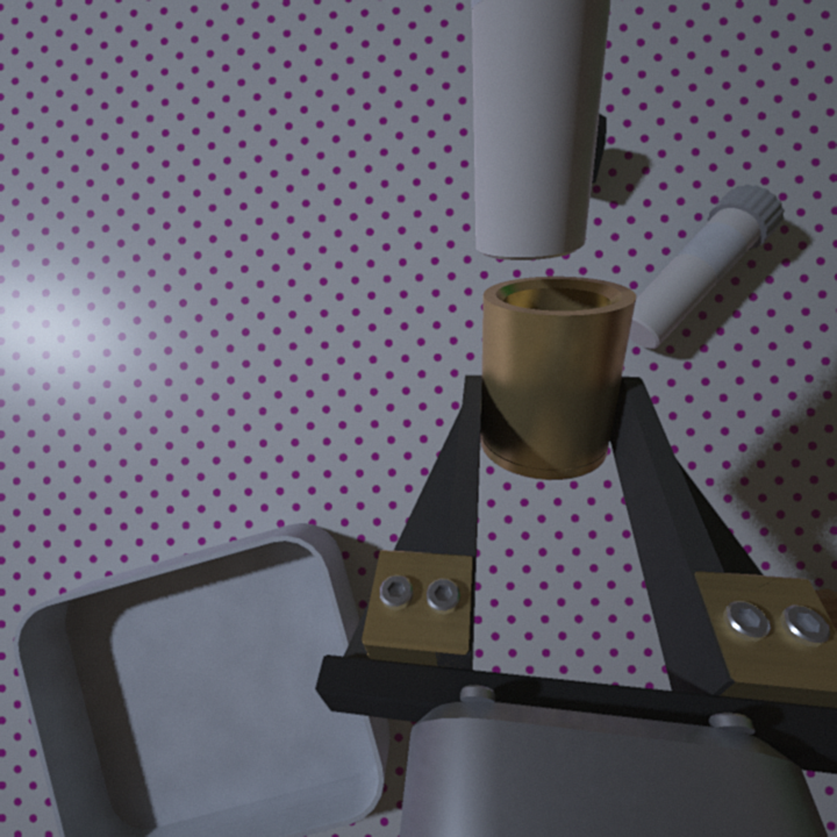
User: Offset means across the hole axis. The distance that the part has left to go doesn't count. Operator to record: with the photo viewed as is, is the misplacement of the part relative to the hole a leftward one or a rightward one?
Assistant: Leftward

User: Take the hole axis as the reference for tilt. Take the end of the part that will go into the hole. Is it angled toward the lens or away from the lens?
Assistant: Away from the lens

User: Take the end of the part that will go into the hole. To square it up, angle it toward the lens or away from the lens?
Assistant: Toward the lens
